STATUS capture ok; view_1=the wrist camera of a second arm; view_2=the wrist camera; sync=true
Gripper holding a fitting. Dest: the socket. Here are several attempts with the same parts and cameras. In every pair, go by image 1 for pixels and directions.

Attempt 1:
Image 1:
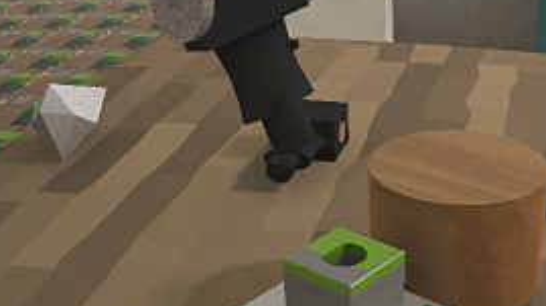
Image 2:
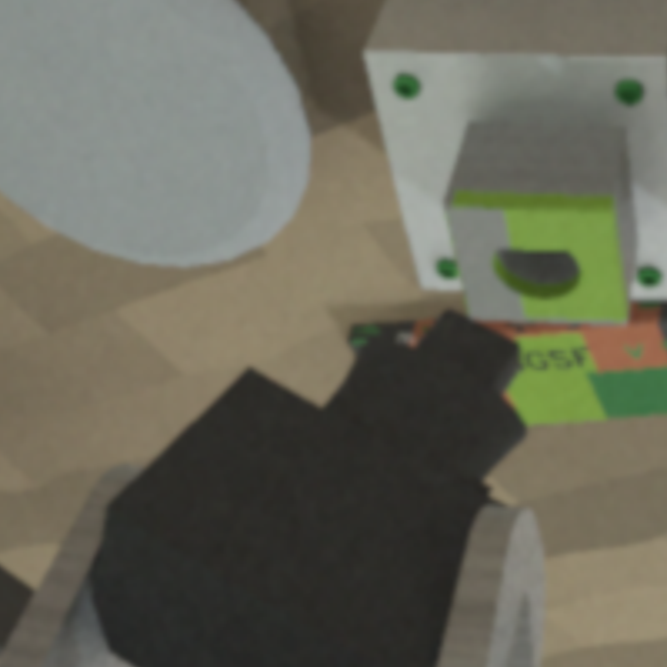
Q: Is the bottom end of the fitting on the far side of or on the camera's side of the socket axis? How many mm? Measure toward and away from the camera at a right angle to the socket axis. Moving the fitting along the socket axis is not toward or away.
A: 9.7 mm to the far side

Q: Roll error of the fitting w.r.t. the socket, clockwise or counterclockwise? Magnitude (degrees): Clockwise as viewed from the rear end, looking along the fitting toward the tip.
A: 22° clockwise
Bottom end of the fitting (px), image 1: (295, 145)
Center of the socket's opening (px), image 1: (344, 254)
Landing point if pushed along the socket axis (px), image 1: (299, 238)

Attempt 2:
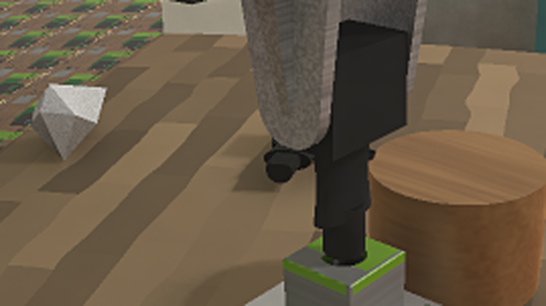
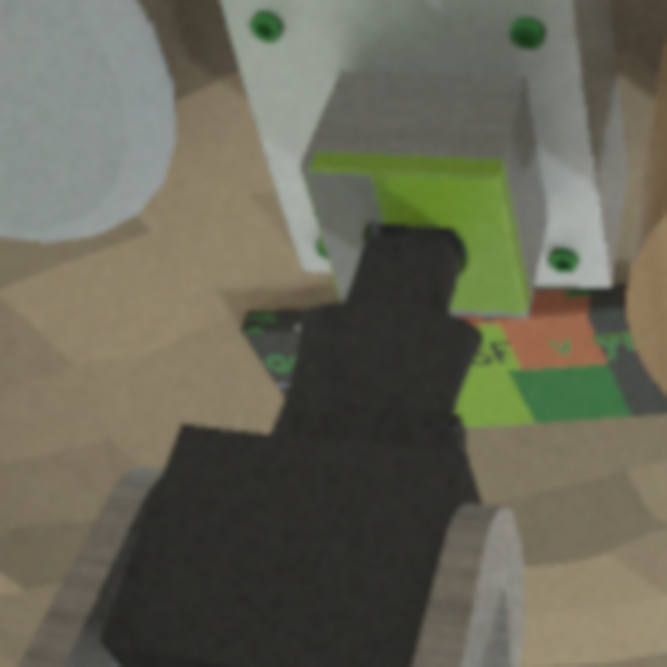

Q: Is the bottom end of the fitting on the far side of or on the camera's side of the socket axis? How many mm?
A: 0.0 mm

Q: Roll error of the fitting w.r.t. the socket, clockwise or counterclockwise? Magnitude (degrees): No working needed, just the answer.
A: 0°
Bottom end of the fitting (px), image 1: (343, 250)
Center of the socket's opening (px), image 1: (344, 254)
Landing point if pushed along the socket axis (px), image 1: (344, 254)

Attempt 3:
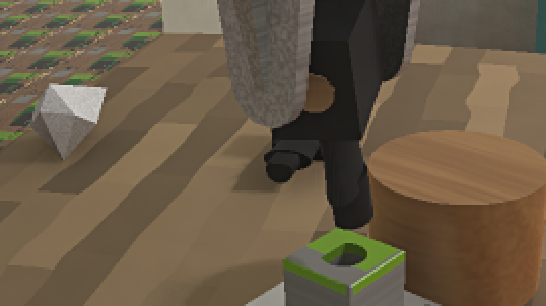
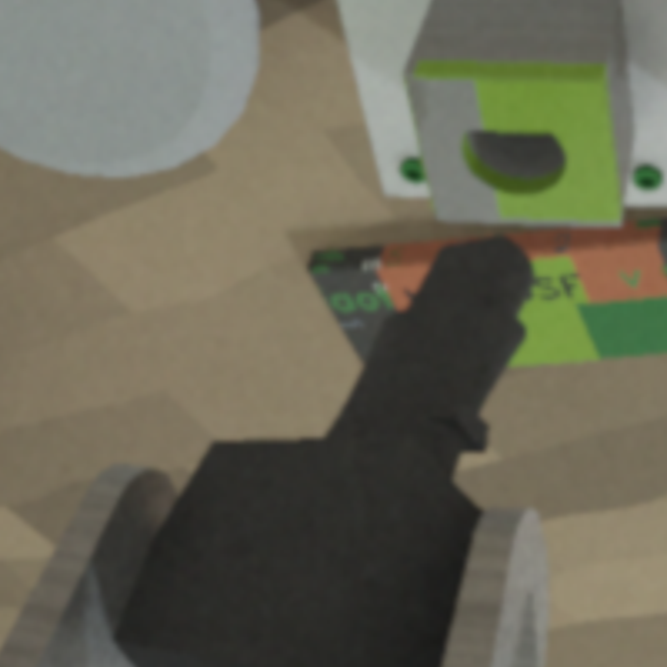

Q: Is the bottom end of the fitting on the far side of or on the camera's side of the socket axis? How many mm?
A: 3.2 mm to the camera's side

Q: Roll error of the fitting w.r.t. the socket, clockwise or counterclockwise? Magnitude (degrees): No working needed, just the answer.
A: 27° counterclockwise
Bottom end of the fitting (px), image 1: (351, 216)
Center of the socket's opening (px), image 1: (344, 254)
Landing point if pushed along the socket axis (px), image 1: (352, 260)

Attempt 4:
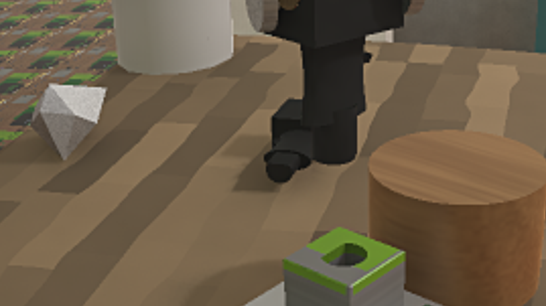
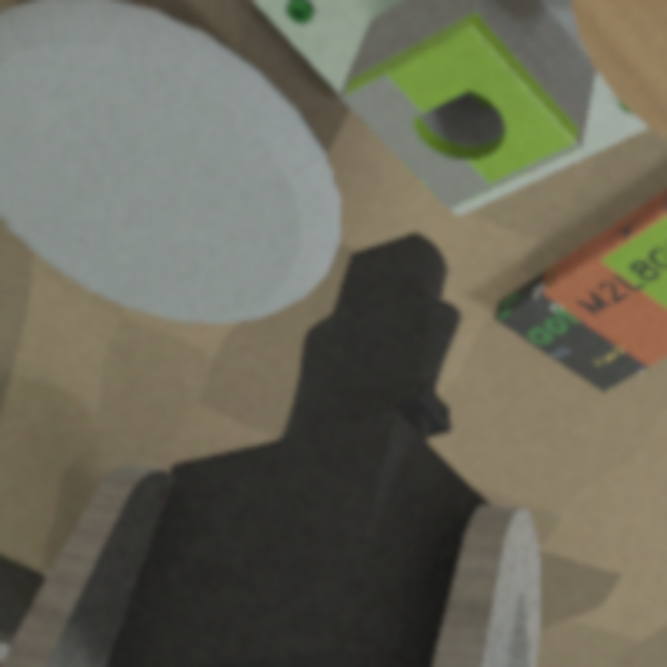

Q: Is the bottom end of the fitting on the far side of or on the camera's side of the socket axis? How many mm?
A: 2.1 mm to the far side

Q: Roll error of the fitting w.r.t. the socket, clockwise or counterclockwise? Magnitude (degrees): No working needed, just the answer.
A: 7° clockwise
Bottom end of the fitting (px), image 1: (334, 156)
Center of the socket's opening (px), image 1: (344, 254)
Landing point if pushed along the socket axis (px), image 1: (336, 250)

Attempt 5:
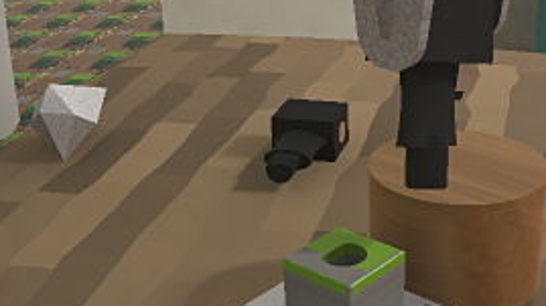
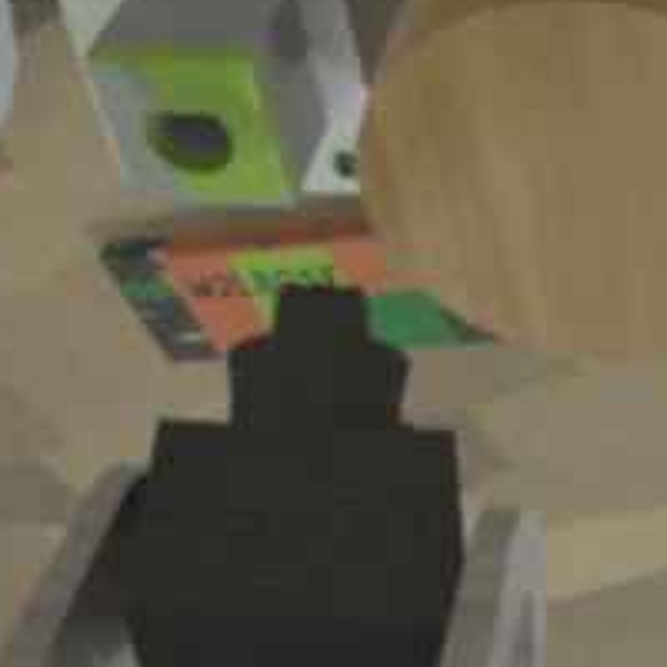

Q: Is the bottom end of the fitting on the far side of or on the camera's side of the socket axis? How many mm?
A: 8.5 mm to the far side

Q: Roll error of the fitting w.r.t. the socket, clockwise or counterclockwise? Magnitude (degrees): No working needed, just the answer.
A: 11° clockwise
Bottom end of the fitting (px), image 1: (425, 187)
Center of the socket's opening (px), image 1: (344, 254)
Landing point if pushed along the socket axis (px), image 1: (424, 239)

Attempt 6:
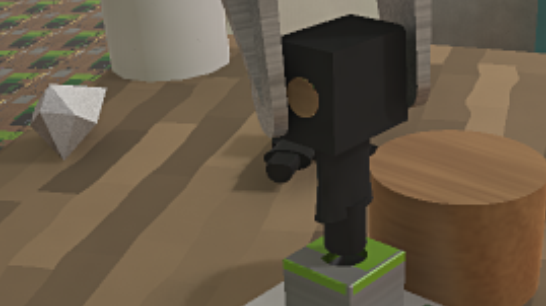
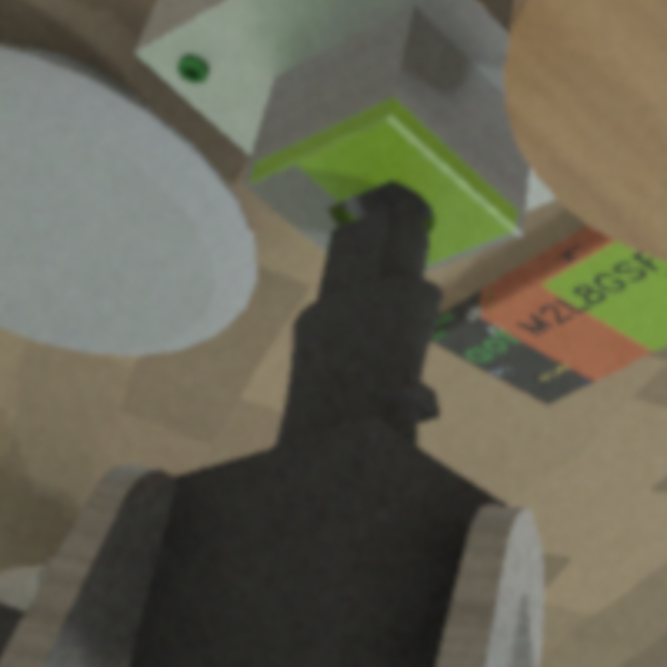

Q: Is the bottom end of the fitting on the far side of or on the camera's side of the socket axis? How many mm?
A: 0.1 mm to the far side

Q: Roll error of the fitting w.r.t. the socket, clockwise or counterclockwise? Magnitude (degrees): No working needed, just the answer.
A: 0°
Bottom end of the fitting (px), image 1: (345, 245)
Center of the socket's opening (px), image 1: (344, 254)
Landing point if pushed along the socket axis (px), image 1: (345, 254)
